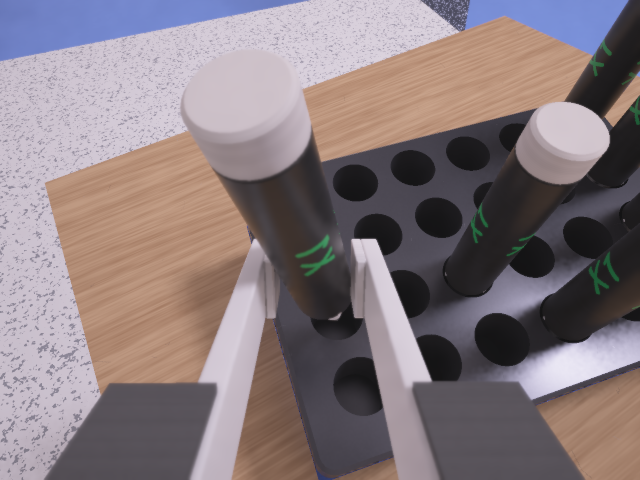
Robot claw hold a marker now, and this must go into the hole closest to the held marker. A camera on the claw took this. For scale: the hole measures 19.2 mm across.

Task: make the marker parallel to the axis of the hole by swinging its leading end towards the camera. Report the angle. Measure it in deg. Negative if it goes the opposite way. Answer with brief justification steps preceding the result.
Leading end at [335, 318]
50 mm back along its center line: [309, 257]
If it were straight, that would be at [343, 252]
The difference has a component of 8.3 px closer to the camera
At about 3.6 px/mm, that's 8.3 / 3.6 = 2.3 mm
Its rear end leans asin(2.3 / 50) = 3° that way, so its leading end points farther from the camera
Final answer: 3
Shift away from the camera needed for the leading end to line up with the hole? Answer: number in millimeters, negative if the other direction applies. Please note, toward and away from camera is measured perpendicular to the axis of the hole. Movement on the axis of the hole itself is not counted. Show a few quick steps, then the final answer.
Leading end at [335, 318], hole at [336, 314]
Gap along the axis ≈ 6.4 mm
Pushed straight in, it lands at [335, 324]
Its miss has a component of 10.7 px closer to the camera
Scale that way ≈ 2.68 px/mm
Offset = 10.7 / 2.68 = 4.0 mm
Final answer: 4.0
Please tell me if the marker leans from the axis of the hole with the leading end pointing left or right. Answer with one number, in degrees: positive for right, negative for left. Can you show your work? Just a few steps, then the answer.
Leading end at [335, 318]
50 mm back along its center line: [309, 257]
If it were straight, that would be at [343, 252]
The difference has a component of 33.2 px left
At about 4.03 px/mm, that's 33.2 / 4.03 = 8.2 mm
Its rear end leans asin(8.2 / 50) = 9° that way, so its leading end points right
Final answer: 9
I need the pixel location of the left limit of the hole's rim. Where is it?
[310, 310]
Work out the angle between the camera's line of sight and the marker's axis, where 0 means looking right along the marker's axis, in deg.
19°
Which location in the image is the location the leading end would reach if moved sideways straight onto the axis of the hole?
[337, 307]
